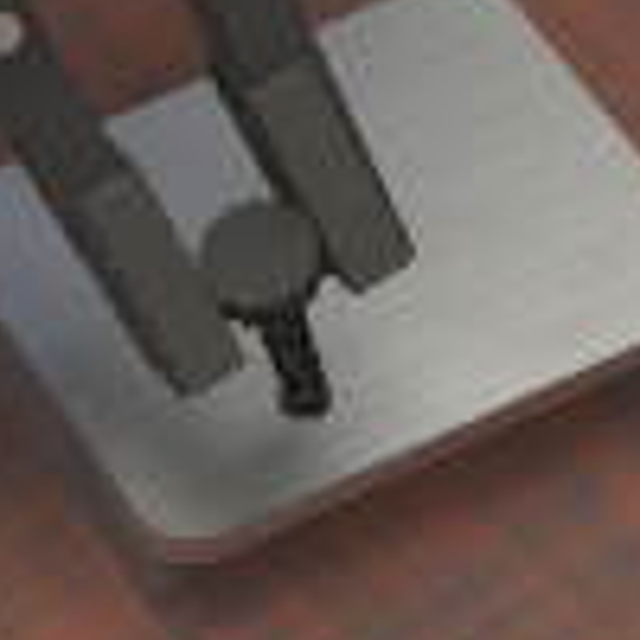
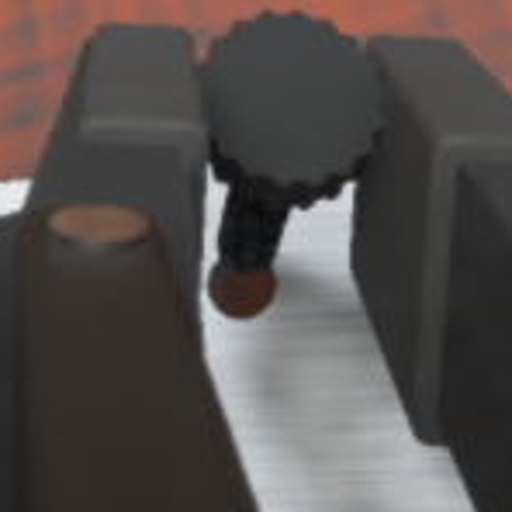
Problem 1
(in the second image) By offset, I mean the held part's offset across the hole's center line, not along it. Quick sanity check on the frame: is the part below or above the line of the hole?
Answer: Above
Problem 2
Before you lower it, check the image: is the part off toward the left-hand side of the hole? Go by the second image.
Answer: No
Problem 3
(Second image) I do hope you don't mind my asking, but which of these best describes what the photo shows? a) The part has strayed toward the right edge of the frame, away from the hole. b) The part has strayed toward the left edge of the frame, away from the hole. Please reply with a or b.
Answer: a
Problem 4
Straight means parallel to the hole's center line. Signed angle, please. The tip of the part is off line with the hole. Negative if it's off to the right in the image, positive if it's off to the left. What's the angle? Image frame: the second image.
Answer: 18°
